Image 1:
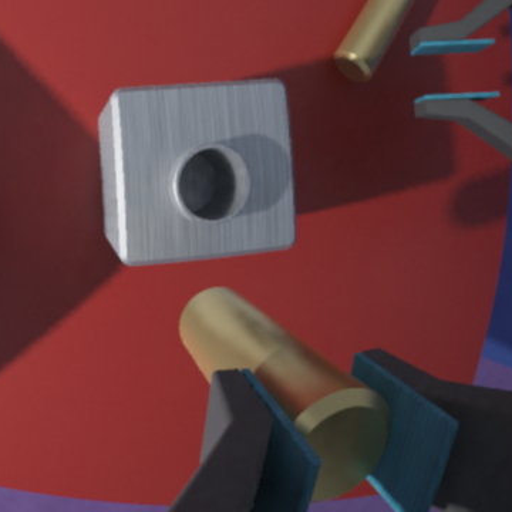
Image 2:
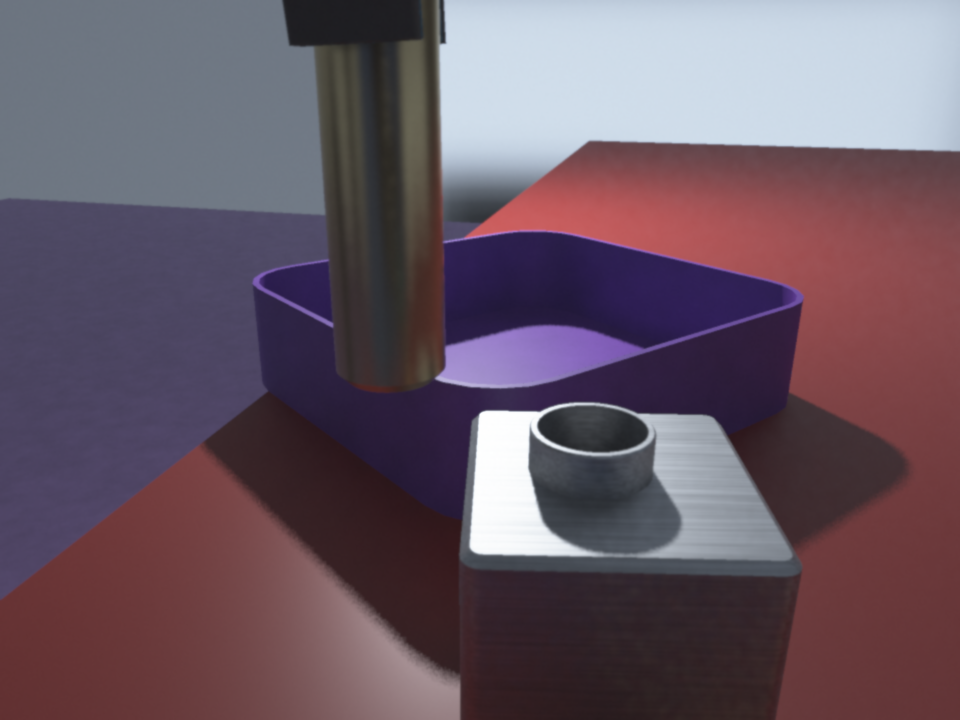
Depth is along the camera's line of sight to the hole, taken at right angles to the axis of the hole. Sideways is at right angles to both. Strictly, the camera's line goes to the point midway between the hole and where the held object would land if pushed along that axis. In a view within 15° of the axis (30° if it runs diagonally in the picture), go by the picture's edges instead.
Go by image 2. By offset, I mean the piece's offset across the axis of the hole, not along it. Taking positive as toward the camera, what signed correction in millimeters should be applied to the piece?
+3.7 mm
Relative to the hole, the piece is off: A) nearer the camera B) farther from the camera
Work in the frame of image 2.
B
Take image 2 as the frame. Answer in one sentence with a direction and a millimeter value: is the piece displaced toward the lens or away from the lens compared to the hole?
It is displaced 3.7 mm away from the lens.
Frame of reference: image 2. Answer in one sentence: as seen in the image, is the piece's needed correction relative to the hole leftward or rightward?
Its needed correction is rightward.
